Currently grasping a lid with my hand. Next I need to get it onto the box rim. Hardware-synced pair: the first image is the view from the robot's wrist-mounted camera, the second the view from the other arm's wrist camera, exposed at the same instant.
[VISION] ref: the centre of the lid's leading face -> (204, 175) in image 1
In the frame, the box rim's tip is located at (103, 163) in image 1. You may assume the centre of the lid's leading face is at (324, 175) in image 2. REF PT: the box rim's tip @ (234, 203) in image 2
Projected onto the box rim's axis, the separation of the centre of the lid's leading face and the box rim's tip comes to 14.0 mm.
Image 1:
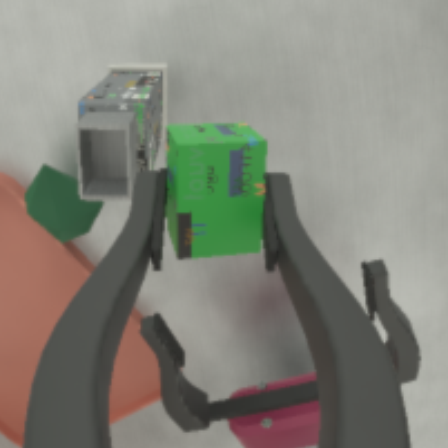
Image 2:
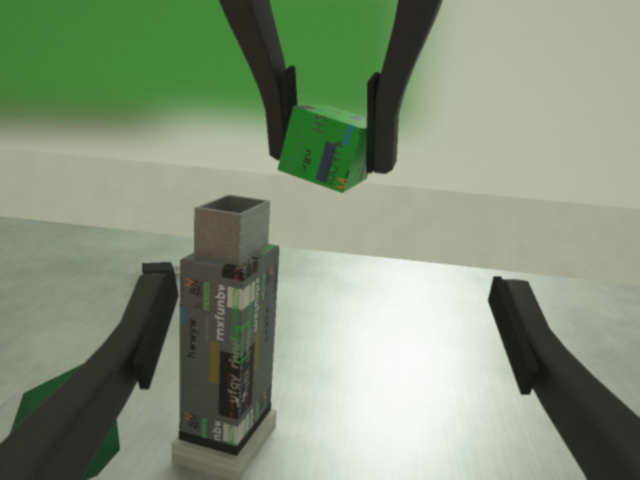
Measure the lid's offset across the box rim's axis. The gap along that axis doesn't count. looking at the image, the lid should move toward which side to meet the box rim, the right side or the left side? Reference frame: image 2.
the left side

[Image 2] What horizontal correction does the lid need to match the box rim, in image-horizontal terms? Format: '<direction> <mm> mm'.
left 30 mm

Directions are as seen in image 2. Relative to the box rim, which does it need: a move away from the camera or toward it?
away

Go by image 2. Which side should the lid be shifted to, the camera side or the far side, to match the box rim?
The far side, 10 mm.

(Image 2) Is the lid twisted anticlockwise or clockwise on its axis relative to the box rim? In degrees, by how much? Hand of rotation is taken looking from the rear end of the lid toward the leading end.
0°

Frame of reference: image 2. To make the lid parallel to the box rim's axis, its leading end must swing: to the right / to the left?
Right

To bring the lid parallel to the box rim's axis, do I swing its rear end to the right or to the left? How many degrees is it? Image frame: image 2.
Left, 11°

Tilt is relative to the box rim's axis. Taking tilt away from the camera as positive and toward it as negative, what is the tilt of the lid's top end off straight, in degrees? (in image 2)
-3°

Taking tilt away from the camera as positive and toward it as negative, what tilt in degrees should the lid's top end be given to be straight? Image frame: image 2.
+3°
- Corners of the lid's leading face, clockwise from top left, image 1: (165, 124), (244, 122), (240, 221), (166, 226)
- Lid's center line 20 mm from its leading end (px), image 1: (221, 201)
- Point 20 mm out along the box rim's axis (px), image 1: (90, 186)
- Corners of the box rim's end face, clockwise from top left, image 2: (194, 207), (228, 194), (270, 200), (240, 214)
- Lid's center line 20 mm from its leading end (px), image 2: (341, 116)
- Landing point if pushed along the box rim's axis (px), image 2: (321, 216)
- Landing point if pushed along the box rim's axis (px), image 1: (204, 160)

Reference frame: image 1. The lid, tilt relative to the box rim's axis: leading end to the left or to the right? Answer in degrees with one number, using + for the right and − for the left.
-11

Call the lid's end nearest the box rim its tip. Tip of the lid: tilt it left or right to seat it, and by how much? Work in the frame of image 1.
Right by 11°
